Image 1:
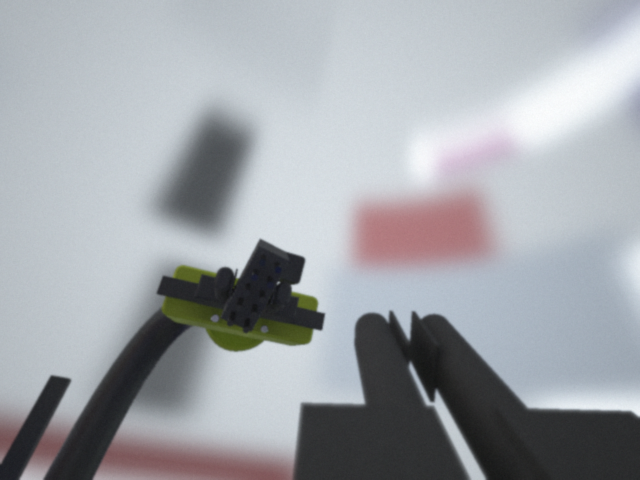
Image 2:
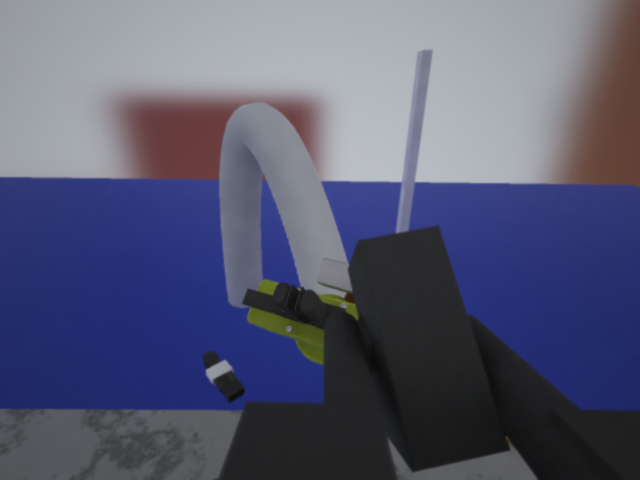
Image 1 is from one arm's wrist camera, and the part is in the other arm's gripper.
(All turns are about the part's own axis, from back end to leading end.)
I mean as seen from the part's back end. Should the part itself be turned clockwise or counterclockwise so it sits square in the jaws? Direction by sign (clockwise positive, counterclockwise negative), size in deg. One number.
12
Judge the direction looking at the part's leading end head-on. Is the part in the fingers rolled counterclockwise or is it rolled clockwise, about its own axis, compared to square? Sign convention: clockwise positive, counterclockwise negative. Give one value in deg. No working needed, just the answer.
12
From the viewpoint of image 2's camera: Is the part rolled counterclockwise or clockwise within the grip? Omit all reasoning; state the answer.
counterclockwise
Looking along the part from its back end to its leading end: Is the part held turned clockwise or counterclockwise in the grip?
counterclockwise
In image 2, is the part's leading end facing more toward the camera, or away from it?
away
